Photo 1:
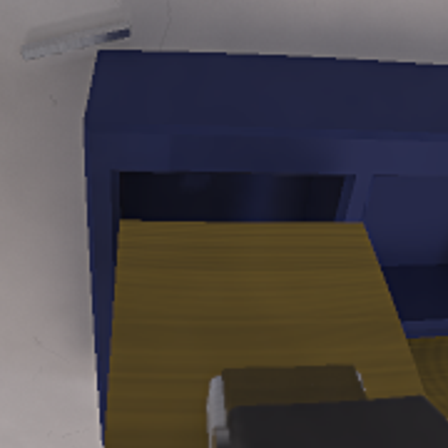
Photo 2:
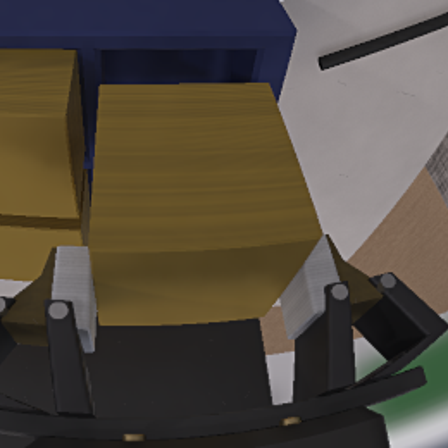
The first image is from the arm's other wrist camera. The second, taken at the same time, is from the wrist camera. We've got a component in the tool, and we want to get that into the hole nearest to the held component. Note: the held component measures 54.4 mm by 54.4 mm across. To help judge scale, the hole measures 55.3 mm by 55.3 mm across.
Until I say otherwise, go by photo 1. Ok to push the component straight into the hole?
Yes. It's lined up and straight, so guide it straight in.

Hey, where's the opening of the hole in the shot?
(225, 264)

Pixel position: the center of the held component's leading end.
(231, 305)

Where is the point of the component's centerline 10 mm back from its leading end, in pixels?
(235, 336)

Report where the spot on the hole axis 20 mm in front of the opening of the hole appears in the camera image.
(231, 320)

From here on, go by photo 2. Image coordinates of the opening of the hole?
(175, 112)

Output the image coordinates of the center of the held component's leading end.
(179, 141)

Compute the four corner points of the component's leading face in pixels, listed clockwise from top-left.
(101, 84), (265, 82), (237, 183), (106, 186)

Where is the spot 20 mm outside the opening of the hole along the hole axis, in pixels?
(180, 151)

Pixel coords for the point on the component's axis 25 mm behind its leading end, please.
(185, 198)

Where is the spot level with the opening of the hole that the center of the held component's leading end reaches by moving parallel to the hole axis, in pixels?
(175, 112)

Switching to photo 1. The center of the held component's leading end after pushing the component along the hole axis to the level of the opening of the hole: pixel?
(226, 264)
